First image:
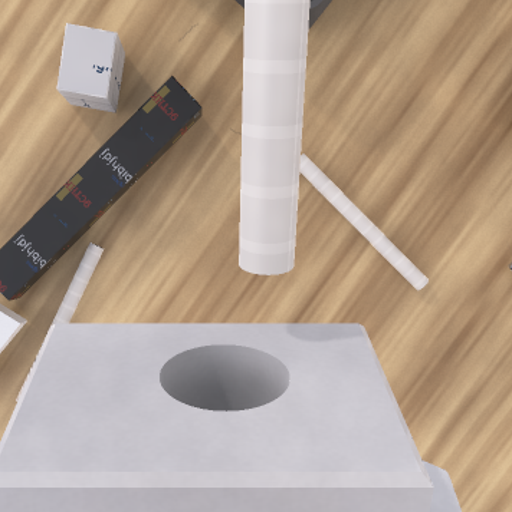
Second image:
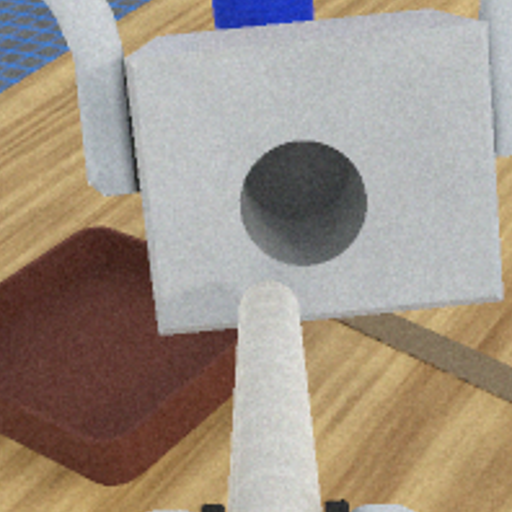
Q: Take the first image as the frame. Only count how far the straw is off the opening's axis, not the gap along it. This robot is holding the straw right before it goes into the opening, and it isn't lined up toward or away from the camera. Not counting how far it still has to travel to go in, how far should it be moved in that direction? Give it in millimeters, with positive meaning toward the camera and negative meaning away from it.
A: +10.3 mm
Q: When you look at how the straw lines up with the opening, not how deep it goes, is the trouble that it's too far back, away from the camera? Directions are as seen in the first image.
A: Yes
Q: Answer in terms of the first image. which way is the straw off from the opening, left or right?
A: right
